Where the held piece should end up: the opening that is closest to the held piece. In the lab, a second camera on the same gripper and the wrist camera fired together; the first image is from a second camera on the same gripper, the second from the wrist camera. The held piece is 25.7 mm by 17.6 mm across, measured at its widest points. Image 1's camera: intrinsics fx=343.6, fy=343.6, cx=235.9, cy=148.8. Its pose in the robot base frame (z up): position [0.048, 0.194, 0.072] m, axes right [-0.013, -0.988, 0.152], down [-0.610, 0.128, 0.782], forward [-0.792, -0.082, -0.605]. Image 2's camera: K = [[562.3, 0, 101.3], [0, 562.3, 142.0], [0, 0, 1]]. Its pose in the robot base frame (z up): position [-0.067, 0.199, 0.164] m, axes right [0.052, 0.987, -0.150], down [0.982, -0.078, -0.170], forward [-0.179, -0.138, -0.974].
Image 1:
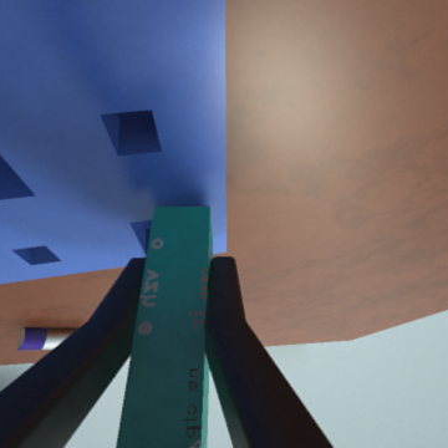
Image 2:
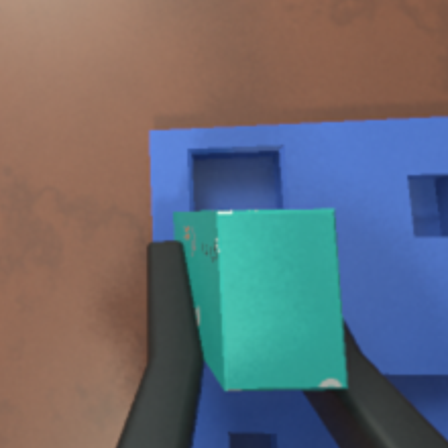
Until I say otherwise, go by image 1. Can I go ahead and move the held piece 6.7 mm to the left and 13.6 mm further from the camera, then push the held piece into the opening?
No. Swing the held piece's rear end 8.0 deg to the right and 2.2 deg further from the camera, pivoting on its tip. Then make that move, and slide it straight in.
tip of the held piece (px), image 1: (186, 225)
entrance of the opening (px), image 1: (168, 238)
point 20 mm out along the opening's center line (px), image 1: (169, 293)
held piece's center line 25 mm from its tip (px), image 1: (179, 300)
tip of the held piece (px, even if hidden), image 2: (210, 263)
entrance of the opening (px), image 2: (238, 210)
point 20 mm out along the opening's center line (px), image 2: (246, 205)
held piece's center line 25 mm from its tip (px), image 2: (232, 273)
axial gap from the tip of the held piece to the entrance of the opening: 1.9 mm
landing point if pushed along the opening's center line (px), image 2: (210, 262)
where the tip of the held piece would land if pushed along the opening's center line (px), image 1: (185, 220)
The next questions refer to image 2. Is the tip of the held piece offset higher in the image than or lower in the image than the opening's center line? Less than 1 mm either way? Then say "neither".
lower
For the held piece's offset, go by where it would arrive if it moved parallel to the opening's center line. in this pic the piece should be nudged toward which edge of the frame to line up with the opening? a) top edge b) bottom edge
a
